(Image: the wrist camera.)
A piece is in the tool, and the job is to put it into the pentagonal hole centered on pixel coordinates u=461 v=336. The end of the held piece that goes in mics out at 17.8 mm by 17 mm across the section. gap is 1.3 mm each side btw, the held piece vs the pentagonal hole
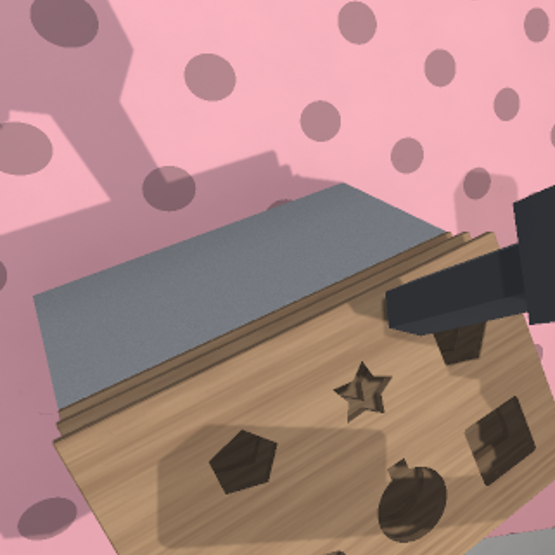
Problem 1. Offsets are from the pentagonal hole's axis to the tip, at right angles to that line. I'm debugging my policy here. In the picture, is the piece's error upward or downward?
Upward
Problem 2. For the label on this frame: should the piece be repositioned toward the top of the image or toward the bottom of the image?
Bottom
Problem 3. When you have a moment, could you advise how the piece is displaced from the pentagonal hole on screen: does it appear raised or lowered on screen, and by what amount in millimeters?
Raised, 5 mm
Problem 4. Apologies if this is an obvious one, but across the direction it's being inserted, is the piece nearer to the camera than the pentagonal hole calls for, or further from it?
nearer
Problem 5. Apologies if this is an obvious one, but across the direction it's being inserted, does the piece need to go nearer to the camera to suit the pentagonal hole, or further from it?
further
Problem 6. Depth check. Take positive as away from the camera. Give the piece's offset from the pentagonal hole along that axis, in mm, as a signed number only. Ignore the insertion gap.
-27
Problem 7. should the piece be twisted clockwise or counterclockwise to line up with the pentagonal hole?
counterclockwise
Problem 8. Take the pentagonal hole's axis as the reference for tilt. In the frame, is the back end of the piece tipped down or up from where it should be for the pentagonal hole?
up
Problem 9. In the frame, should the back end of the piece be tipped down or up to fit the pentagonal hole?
down
